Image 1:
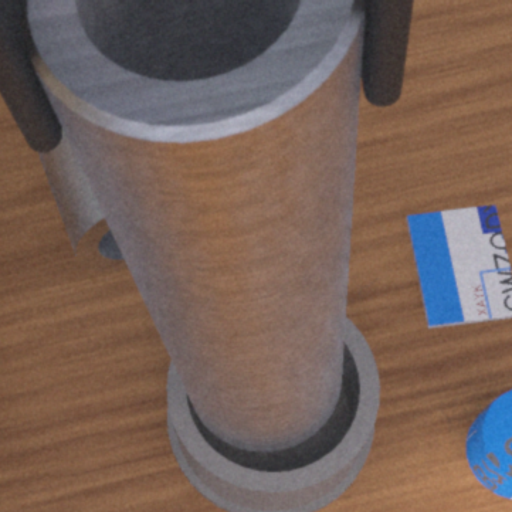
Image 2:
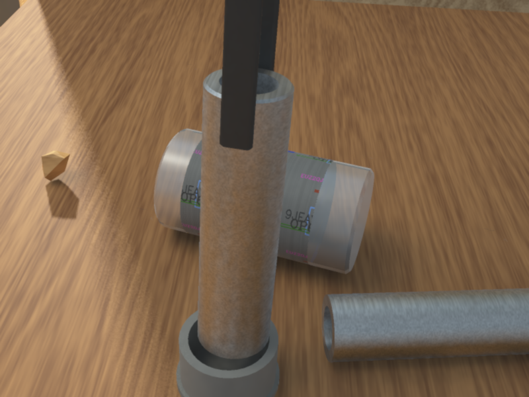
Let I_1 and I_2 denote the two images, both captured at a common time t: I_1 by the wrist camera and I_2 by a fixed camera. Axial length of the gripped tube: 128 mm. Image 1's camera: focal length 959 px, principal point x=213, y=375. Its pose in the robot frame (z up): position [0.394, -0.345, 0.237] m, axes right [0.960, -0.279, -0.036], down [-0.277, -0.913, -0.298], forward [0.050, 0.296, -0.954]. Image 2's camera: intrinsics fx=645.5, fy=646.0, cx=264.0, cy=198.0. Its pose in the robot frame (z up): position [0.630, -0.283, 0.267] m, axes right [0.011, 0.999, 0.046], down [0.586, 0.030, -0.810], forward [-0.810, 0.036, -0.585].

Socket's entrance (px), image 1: x=272, y=386
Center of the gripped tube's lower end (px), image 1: x=264, y=376
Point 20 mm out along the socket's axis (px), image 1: x=275, y=359
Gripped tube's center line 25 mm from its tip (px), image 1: x=257, y=339
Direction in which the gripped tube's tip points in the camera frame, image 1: [0.11, 0.30, 0.95]
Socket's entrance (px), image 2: x=228, y=337
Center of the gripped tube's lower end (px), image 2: x=233, y=332
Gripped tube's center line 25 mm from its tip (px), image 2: x=235, y=292
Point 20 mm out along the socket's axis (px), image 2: x=229, y=308
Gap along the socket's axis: 2.3 mm
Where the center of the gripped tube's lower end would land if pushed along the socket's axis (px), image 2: x=233, y=335
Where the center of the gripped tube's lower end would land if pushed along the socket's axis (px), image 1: x=264, y=379
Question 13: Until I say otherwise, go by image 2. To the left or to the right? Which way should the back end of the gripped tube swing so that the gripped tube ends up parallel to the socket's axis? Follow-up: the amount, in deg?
2° left
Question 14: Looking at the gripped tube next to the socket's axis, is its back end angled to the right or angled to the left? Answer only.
Right
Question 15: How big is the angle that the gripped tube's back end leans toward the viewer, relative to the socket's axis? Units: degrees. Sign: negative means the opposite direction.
-4
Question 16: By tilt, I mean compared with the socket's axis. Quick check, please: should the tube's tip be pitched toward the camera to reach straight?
No
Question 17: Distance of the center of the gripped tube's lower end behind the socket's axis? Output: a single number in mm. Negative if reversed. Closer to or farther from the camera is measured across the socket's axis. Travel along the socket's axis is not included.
1.4
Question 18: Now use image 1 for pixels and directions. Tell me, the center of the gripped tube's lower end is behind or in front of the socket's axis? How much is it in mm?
1.5 mm behind
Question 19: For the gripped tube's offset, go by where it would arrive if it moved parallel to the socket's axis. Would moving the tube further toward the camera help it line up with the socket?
Yes
